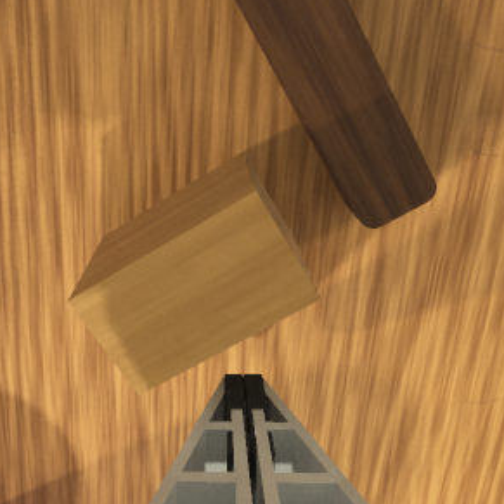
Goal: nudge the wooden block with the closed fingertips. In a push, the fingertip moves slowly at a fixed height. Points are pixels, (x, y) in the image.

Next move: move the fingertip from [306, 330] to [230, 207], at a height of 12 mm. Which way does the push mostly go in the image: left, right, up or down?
up

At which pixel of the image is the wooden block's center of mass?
[195, 262]

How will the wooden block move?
It slides, and turns counterclockwise by about 55° (seen from above).
